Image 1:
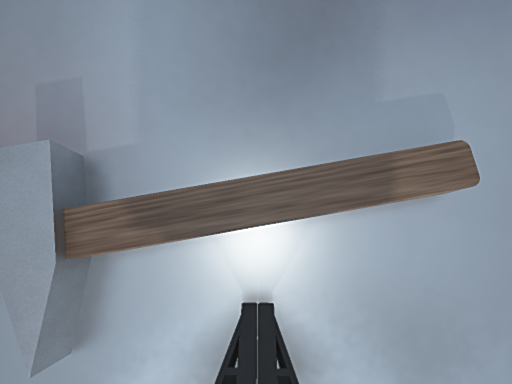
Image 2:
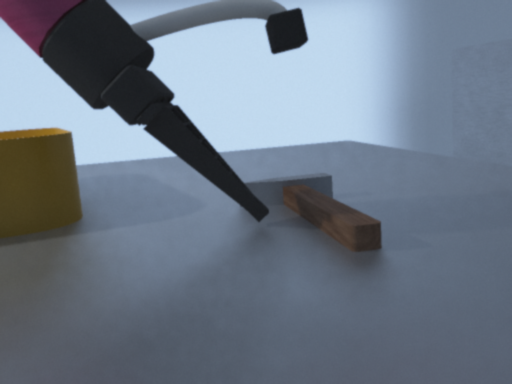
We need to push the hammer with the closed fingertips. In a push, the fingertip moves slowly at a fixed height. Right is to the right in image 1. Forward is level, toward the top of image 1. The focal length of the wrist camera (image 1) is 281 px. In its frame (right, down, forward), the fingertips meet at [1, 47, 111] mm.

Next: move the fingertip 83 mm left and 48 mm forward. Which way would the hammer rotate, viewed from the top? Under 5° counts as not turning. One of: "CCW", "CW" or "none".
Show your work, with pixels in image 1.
The push goes from [257, 311] to [64, 191].
In image 1, it goes mostly left.
The center of mass is at [72, 227]. Projected to the push's height, it's at [77, 228].
The push's line passes above the center of mass.
Pushing left, above the center of mass, turns it counterclockwise.
Answer: CCW

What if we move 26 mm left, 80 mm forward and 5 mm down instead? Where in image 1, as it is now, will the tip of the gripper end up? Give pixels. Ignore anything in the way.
[201, 124]
